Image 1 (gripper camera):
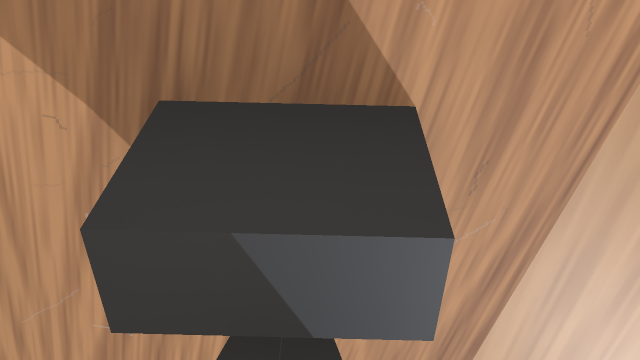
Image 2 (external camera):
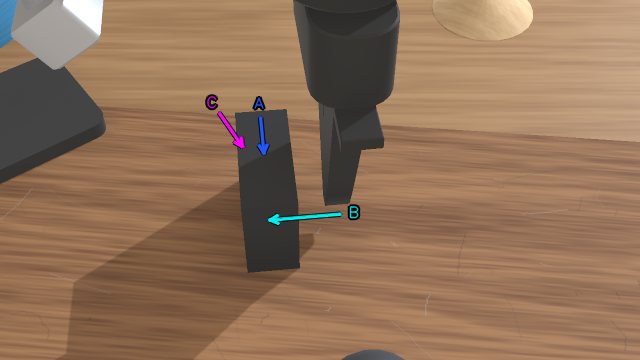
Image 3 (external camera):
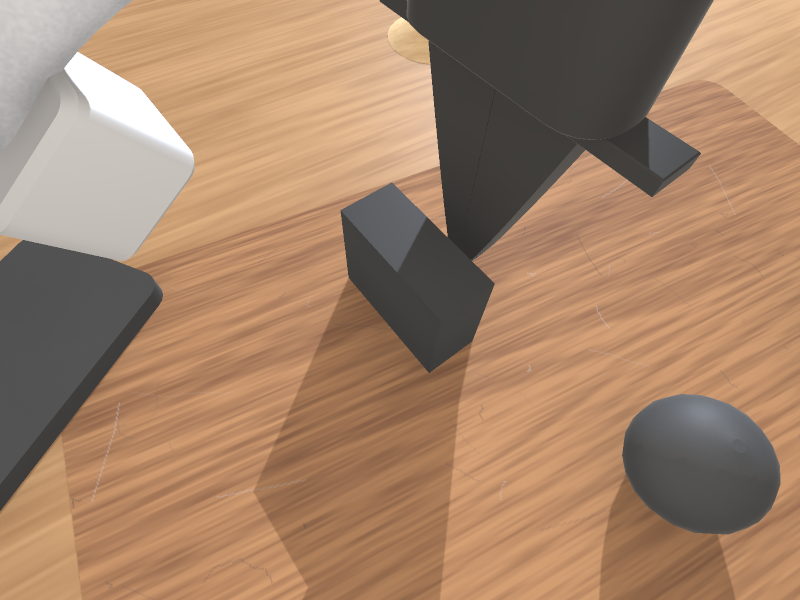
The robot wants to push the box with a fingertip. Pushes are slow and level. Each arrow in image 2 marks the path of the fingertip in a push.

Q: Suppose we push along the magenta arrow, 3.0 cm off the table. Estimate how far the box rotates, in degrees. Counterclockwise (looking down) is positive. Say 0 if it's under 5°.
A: 0
